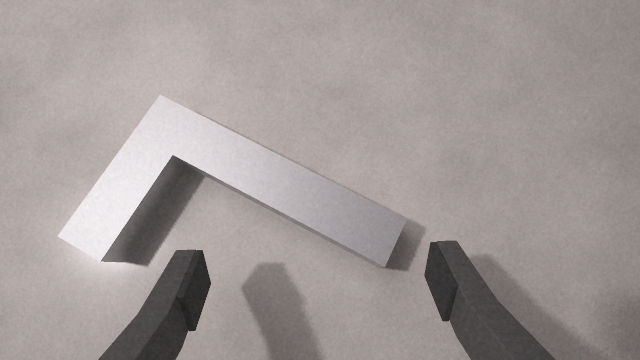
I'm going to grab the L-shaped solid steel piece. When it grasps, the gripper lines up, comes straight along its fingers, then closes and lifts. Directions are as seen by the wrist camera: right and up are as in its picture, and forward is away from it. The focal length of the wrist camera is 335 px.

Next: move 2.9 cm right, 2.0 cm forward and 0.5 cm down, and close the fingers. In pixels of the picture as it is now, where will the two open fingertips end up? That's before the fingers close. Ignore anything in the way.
(286, 265) and (476, 259)

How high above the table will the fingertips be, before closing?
1.2 cm

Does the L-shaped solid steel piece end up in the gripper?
No.
